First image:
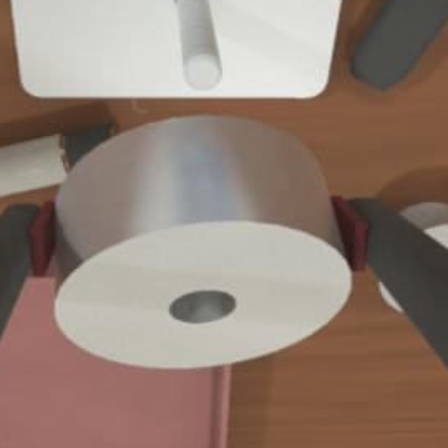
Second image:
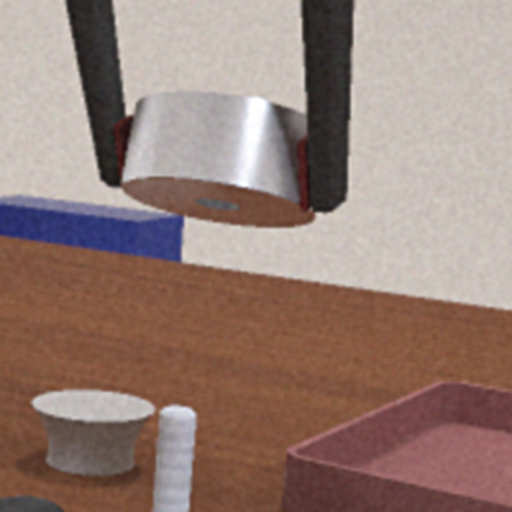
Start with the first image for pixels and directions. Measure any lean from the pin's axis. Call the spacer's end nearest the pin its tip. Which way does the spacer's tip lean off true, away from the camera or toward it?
Toward
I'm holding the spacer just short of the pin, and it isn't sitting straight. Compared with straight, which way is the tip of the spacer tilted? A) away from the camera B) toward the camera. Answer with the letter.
B
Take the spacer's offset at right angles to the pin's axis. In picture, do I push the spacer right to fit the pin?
Yes
